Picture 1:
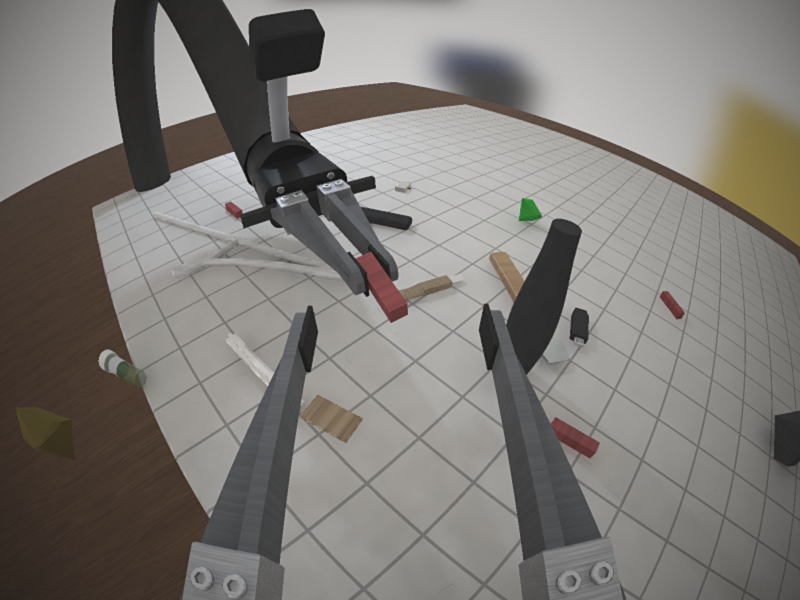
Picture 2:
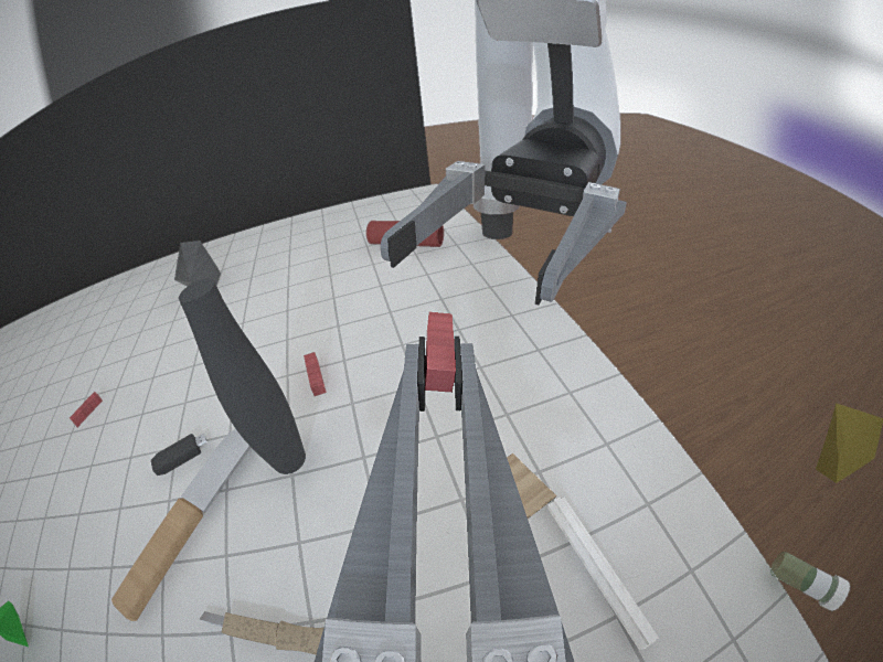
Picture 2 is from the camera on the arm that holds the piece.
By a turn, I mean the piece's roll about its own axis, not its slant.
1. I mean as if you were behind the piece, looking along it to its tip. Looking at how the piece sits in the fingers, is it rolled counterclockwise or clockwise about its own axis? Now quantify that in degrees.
Clockwise, 6.9°
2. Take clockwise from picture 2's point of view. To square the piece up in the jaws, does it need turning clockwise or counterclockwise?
Counterclockwise
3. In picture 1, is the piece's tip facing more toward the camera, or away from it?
Toward
